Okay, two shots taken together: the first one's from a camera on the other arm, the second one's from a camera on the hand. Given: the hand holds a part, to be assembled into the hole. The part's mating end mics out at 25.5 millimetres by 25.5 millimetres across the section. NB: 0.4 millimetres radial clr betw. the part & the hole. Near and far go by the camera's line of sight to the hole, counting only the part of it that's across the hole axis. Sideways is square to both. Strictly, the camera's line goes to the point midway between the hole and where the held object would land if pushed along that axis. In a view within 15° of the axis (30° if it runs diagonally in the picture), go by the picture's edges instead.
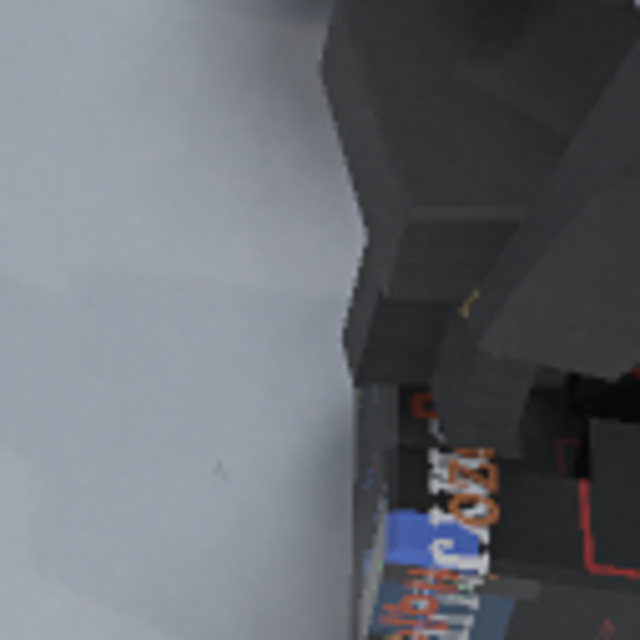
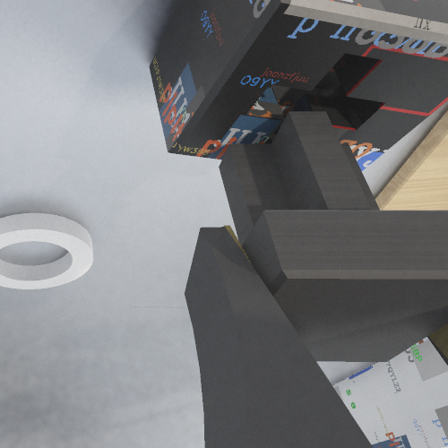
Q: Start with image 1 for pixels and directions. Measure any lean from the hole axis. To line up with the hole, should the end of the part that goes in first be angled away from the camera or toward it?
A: away
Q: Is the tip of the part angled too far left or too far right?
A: Too far left
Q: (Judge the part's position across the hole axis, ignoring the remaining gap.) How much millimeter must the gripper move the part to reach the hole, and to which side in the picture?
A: 11.8 mm to the right
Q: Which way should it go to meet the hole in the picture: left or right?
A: Right
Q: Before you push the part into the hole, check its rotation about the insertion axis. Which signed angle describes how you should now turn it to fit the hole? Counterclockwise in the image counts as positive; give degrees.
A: -13°
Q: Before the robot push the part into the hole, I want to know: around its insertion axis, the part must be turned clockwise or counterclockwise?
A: Clockwise
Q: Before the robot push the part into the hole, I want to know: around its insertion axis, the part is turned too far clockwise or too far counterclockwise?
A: Too far counterclockwise
